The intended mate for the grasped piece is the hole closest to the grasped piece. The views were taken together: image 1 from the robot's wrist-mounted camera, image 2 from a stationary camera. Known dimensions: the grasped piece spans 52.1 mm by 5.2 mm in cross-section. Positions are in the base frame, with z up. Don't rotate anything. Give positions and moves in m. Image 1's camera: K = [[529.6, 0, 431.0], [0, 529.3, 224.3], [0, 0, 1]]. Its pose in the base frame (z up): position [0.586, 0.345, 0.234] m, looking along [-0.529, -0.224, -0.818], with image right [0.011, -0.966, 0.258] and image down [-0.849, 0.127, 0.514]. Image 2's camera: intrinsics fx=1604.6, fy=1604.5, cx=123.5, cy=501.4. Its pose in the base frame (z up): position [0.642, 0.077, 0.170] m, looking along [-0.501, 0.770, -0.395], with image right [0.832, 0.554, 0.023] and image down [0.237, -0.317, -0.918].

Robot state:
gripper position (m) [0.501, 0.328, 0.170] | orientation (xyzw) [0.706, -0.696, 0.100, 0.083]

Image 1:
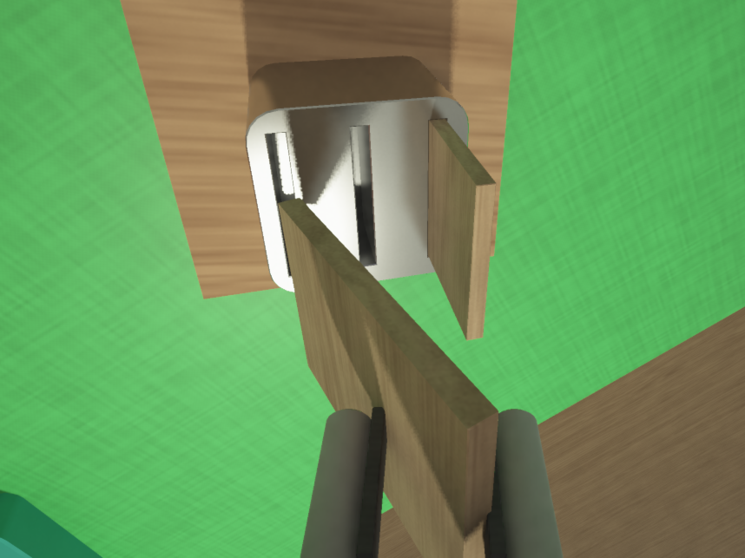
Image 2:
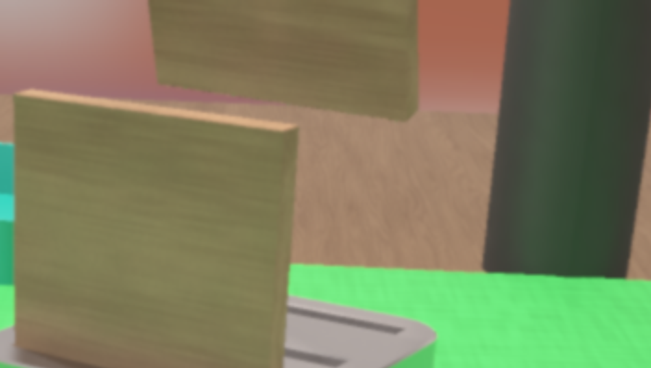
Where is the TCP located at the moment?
[0.501, 0.328, 0.170]
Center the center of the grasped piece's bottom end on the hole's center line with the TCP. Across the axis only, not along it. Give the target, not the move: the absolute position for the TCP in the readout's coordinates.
[0.501, 0.331, 0.170]
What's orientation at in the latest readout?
[0.706, -0.696, 0.100, 0.083]
